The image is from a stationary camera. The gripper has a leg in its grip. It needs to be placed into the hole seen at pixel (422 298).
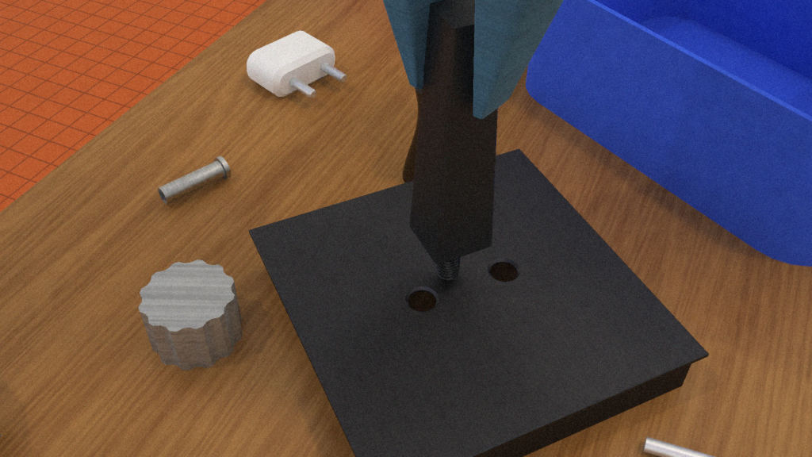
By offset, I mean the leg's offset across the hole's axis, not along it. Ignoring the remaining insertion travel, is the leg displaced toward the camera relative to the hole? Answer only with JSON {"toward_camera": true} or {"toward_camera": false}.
{"toward_camera": false}
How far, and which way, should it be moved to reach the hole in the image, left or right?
8.1 mm left
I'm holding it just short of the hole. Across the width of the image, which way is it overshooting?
To the right.
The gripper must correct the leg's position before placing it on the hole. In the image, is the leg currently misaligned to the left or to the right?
To the right
